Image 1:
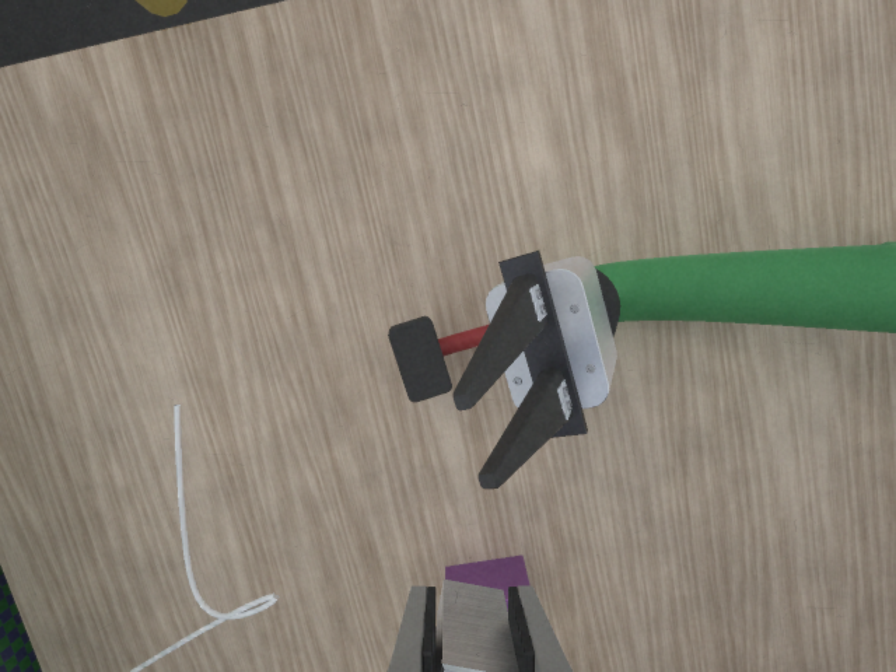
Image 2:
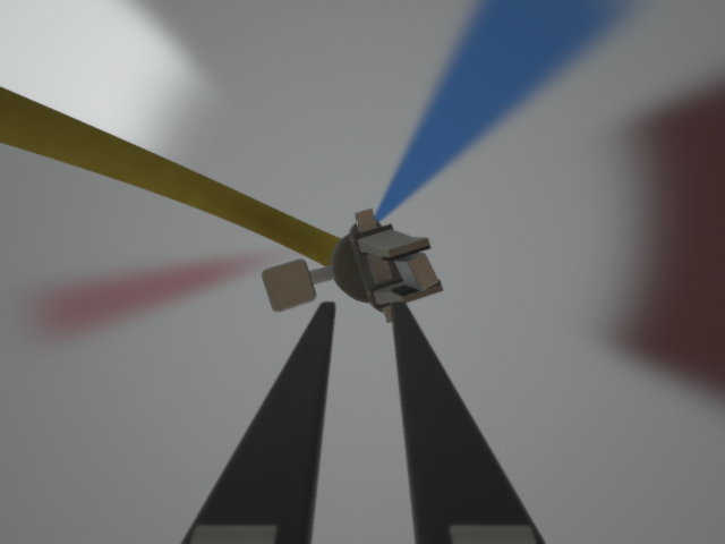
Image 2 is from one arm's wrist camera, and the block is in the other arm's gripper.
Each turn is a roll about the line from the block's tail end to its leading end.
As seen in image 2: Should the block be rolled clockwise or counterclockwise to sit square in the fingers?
Clockwise
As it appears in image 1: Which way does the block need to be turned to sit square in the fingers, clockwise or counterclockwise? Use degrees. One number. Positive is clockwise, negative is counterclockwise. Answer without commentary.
-10
